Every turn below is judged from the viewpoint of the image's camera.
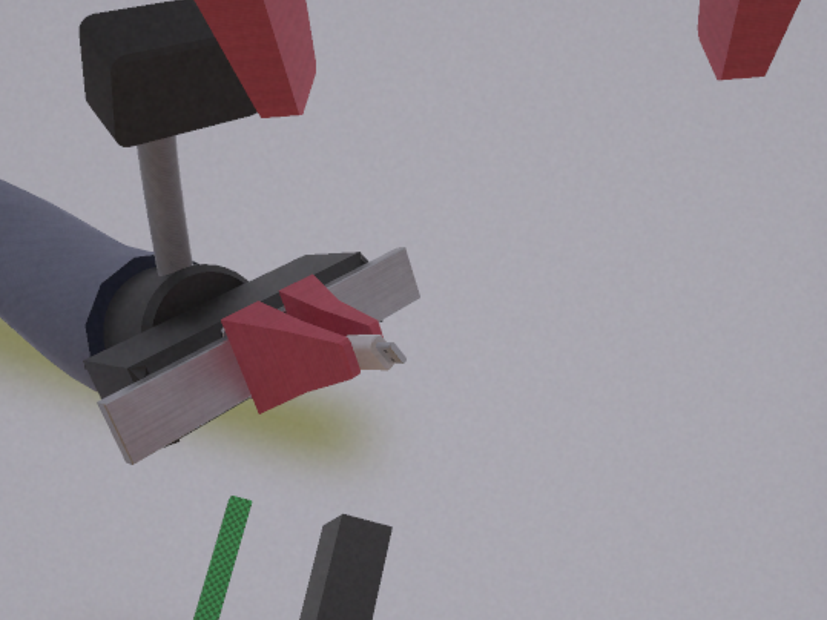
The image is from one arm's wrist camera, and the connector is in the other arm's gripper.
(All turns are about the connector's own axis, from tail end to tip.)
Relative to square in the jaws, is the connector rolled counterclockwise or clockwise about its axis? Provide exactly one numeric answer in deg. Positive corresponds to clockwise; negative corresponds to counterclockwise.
-21
